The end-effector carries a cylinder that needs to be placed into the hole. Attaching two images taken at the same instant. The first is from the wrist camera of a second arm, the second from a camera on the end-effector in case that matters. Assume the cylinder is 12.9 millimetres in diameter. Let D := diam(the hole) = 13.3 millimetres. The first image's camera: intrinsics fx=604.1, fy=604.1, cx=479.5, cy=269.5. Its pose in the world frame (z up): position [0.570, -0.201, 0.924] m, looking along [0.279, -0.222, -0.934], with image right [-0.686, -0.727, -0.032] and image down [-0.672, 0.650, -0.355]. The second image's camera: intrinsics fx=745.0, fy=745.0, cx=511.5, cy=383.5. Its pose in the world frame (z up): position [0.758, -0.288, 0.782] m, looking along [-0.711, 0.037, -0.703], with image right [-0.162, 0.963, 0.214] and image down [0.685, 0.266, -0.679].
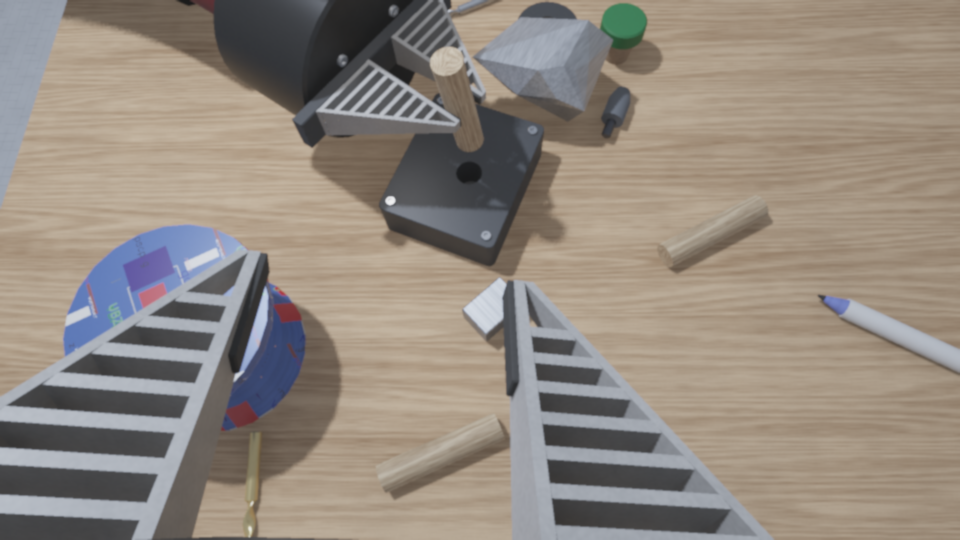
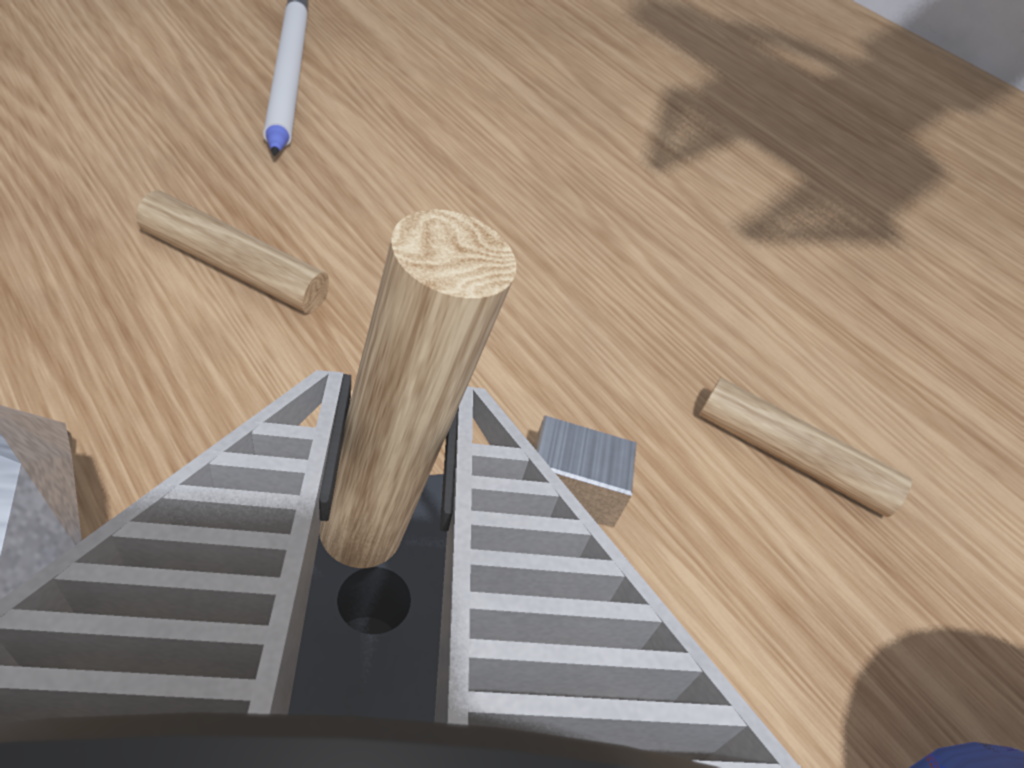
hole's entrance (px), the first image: (469, 172)
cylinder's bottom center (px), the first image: (469, 139)
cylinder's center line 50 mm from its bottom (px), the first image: (450, 74)
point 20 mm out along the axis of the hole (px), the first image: (467, 151)
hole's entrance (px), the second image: (374, 599)
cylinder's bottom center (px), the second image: (361, 529)
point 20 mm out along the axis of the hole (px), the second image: (384, 541)
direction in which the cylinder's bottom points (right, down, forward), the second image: [-0.31, 0.62, 0.72]
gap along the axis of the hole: 24 mm
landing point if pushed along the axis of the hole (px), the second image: (351, 602)
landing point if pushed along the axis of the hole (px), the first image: (472, 166)
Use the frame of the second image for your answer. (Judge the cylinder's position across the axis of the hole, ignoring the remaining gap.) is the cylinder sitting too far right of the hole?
no
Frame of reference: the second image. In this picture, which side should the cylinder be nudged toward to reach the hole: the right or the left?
It should be nudged toward the right.
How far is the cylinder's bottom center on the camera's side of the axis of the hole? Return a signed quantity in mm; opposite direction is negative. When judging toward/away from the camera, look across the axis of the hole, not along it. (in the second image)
1
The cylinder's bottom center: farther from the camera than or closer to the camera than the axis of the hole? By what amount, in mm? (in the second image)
closer, 1 mm
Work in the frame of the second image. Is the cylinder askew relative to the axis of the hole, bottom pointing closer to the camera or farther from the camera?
farther
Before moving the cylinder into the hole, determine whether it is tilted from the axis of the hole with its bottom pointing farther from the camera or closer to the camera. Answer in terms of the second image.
farther
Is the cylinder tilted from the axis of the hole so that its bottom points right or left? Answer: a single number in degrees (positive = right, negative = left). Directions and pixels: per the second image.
-6
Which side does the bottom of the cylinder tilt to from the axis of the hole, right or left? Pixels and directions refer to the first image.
right
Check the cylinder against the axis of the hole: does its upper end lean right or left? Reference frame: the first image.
left
